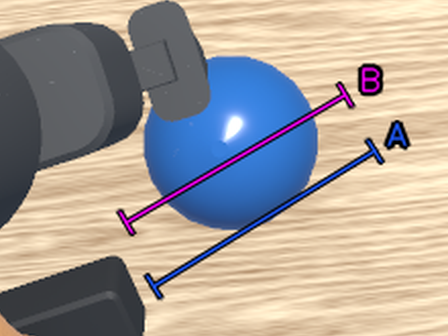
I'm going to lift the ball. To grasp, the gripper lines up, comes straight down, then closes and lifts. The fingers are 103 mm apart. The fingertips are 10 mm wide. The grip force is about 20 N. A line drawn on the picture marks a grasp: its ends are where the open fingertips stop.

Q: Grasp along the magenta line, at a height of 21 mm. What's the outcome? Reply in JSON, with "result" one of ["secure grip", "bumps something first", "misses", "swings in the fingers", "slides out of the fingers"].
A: {"result": "secure grip"}
